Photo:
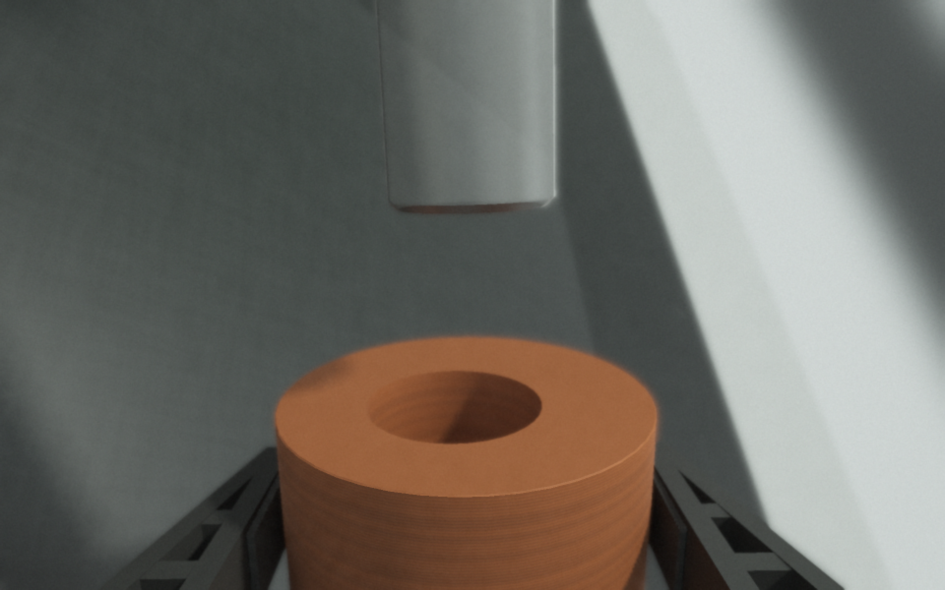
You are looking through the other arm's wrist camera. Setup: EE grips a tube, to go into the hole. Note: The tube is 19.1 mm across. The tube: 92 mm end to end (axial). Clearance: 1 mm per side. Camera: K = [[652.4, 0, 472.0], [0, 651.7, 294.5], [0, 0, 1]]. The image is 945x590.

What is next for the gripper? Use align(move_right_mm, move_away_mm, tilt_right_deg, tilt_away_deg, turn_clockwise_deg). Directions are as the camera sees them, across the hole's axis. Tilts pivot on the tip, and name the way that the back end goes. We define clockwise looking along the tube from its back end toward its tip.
align(-2.2, -1.5, 1, -2, 0)
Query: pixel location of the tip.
(471, 207)
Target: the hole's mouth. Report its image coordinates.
(454, 402)
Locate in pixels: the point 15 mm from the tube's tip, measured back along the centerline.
(466, 68)
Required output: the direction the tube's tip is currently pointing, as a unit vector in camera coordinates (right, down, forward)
[0.03, 0.98, 0.22]
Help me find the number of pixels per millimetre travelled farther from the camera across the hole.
3.4
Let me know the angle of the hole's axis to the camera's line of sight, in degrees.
66°
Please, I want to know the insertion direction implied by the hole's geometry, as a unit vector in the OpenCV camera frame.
[0.01, 0.97, 0.25]
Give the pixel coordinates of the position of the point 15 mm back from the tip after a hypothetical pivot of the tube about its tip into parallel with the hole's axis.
(470, 67)
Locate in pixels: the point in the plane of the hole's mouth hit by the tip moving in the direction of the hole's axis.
(472, 397)
